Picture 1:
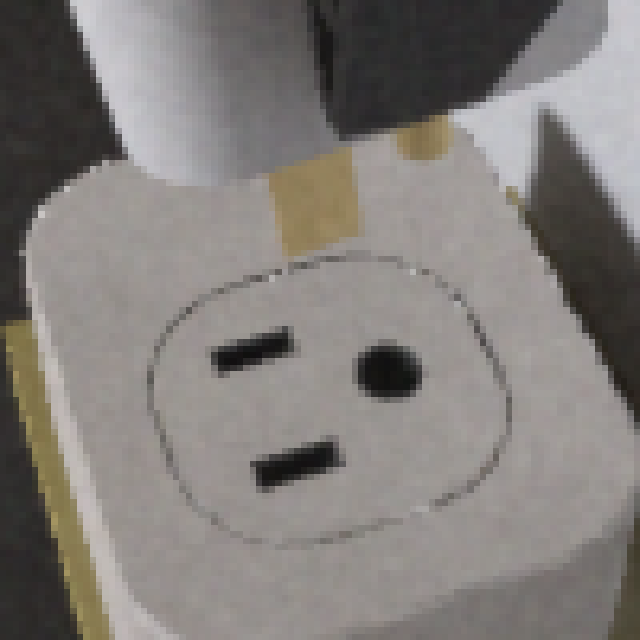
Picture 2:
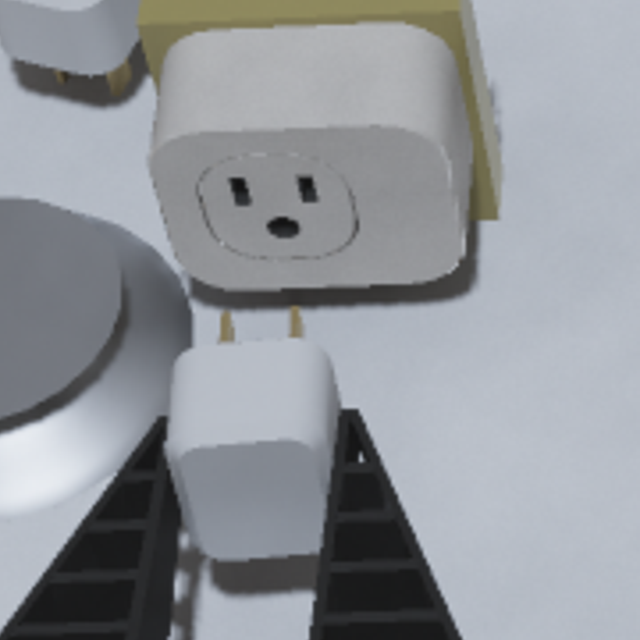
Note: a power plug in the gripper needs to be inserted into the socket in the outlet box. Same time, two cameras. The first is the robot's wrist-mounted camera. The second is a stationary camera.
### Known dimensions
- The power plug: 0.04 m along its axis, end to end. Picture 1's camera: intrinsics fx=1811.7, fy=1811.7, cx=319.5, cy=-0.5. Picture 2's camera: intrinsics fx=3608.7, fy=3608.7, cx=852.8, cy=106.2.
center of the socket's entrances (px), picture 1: [328, 389]
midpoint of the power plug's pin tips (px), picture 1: [356, 167]
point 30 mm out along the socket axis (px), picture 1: [326, 171]
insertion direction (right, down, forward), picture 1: [0.01, 0.73, 0.69]
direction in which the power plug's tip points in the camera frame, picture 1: [0.11, 0.74, 0.66]
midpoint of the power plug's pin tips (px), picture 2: [267, 338]
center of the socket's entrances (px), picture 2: [278, 208]
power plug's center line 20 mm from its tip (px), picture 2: [262, 418]
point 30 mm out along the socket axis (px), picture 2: [263, 332]
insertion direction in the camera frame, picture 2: [-0.01, -0.75, 0.66]
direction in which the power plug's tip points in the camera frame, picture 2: [-0.07, -0.68, 0.73]
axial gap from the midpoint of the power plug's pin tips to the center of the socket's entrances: 29.2 mm
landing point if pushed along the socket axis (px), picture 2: [282, 216]
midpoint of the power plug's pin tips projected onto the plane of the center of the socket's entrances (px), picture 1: [354, 379]

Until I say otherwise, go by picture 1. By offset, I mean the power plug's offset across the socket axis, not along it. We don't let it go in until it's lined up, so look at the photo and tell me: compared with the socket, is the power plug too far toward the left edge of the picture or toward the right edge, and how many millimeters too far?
Toward the right edge, 2.4 mm

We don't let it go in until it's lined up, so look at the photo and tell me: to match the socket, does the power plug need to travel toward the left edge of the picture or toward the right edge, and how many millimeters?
Toward the left edge, 2.4 mm

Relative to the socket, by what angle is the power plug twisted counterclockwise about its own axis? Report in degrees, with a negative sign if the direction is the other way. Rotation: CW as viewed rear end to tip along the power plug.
0

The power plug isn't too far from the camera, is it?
Yes, it is.

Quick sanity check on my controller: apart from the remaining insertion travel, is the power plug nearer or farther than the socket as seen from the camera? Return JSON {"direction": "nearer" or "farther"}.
{"direction": "farther"}

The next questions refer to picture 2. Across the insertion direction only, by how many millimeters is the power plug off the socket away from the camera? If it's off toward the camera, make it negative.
+2.5 mm

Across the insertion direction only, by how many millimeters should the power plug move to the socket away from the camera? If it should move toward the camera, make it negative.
-2.5 mm

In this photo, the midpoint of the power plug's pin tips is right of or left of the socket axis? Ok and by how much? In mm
0.9 mm right

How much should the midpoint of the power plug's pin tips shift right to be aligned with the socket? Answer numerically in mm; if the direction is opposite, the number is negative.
-0.9
